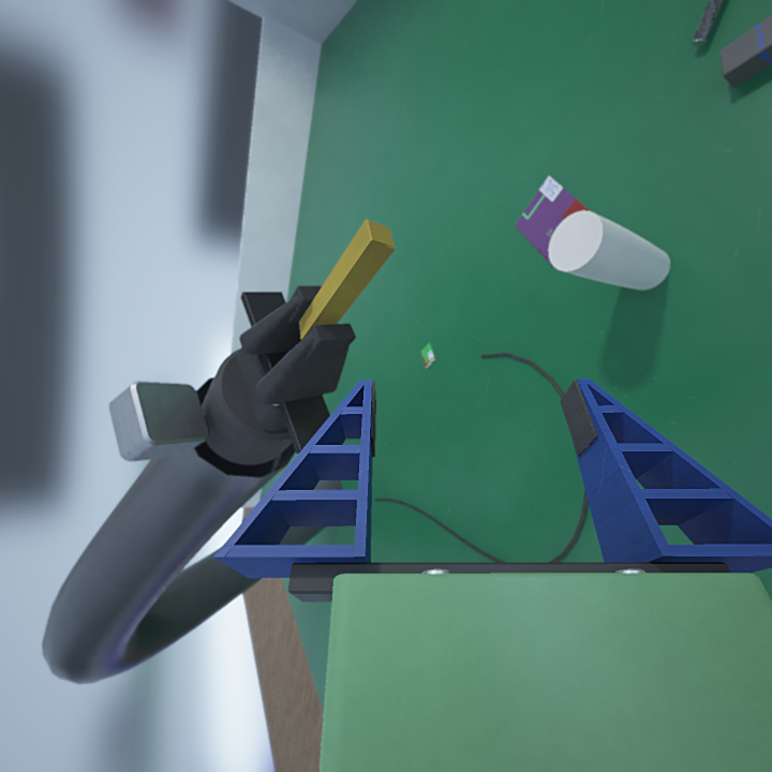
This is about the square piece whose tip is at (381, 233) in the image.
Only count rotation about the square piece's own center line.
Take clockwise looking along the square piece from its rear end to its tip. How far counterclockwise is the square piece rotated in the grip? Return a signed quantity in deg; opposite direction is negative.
15
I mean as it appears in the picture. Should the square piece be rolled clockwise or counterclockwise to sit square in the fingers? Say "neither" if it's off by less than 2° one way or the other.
Counterclockwise
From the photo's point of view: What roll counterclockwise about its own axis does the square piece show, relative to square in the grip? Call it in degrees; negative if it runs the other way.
-15
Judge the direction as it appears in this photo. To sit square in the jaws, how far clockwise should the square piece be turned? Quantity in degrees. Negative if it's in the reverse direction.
-15
